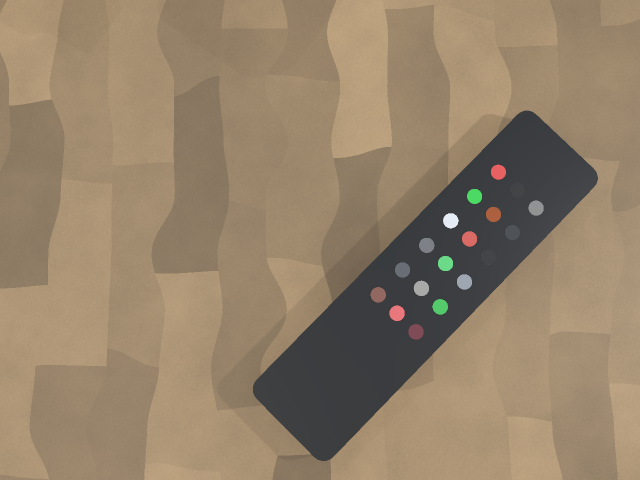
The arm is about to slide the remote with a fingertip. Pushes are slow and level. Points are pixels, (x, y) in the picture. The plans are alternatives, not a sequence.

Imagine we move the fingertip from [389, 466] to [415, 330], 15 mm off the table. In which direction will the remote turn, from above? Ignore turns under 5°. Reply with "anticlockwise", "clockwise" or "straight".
clockwise

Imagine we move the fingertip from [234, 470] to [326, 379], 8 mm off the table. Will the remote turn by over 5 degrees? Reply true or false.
false

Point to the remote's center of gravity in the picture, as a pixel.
[424, 283]

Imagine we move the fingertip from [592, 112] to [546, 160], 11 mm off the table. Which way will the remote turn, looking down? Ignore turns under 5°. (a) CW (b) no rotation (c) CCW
b

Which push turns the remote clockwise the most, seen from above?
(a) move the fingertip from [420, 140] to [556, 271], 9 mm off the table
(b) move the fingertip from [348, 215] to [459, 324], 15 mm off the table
(a)
